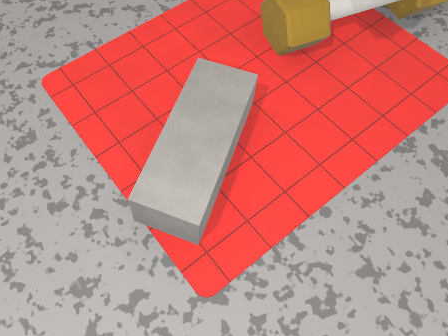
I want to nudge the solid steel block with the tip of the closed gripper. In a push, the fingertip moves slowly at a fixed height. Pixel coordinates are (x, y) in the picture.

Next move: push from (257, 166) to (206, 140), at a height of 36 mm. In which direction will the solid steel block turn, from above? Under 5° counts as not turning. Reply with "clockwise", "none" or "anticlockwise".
none
